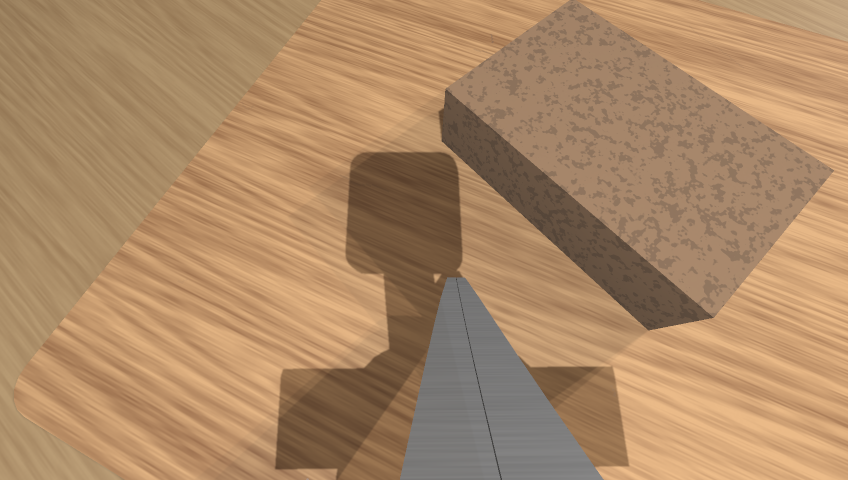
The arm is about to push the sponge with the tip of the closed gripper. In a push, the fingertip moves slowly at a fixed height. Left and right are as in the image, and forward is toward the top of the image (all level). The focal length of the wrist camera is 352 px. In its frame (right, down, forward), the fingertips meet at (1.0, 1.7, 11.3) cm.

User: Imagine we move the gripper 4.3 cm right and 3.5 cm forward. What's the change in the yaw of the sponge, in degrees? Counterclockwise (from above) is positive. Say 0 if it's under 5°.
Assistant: 0
